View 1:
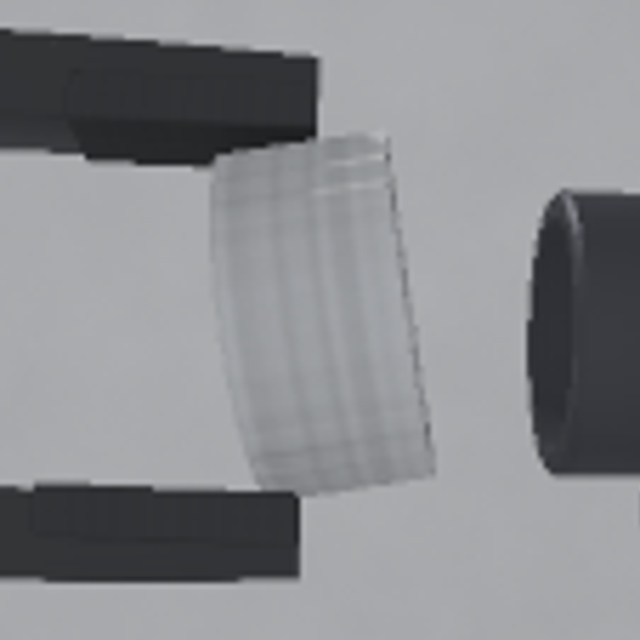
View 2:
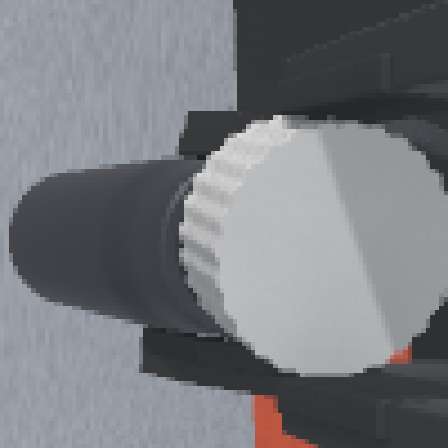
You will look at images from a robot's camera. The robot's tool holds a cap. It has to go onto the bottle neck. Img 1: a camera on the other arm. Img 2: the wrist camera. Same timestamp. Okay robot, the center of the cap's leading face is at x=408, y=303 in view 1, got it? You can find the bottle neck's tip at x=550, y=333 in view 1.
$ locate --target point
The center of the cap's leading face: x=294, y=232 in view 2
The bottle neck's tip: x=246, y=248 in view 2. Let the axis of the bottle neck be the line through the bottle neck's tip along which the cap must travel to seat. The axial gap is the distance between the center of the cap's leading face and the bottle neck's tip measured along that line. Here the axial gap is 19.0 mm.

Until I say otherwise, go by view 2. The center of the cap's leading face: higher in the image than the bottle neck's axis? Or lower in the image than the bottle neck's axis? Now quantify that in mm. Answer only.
3.5 mm higher
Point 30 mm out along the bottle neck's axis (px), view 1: x=323, y=328
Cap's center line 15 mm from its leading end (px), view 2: x=326, y=246
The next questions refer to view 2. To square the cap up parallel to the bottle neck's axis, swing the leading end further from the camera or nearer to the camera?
Nearer
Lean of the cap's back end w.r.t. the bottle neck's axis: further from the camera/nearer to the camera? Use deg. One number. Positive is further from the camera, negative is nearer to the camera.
-7
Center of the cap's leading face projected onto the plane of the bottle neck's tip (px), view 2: x=248, y=231
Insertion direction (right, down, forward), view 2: [-0.54, -0.02, 0.84]
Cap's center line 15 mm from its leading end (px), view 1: x=296, y=320
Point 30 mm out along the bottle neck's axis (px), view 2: x=323, y=252
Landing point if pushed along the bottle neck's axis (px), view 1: x=550, y=307
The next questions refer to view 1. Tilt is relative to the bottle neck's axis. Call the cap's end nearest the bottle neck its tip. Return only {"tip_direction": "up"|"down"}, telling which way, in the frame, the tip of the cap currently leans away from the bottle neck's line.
{"tip_direction": "up"}
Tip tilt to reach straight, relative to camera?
6° away from the camera.
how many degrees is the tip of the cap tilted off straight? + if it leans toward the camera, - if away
+6°
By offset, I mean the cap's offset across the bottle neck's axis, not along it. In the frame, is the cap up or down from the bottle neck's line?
It's up from the line in the frame.
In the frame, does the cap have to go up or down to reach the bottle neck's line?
It has to go down in the frame.
